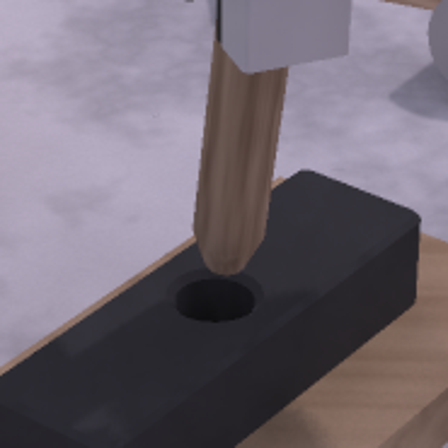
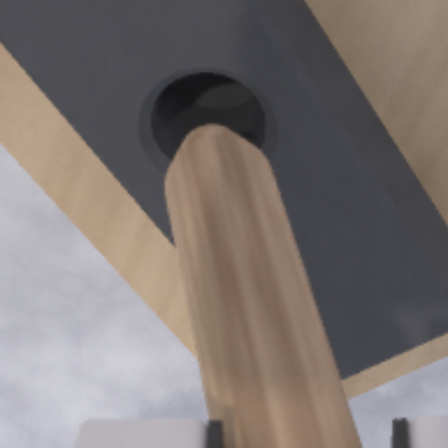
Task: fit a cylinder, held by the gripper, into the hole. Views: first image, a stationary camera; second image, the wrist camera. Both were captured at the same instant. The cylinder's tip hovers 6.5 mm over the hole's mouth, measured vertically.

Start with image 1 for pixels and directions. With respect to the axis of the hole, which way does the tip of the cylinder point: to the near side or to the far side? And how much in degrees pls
10° to the far side

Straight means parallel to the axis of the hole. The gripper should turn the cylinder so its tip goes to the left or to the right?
So the tip goes to the right.
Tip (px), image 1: (224, 261)
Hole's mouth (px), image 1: (214, 294)
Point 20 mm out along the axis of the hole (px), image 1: (214, 187)
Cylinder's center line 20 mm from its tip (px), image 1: (237, 164)
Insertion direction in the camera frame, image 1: [0.00, 0.80, 0.60]
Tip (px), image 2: (210, 152)
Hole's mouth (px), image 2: (208, 131)
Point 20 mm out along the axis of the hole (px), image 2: (197, 238)
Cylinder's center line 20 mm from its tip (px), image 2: (238, 259)
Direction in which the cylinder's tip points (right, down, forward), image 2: [-0.20, -0.67, 0.72]
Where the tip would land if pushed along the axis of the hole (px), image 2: (213, 120)
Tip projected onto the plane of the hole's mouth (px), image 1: (224, 295)
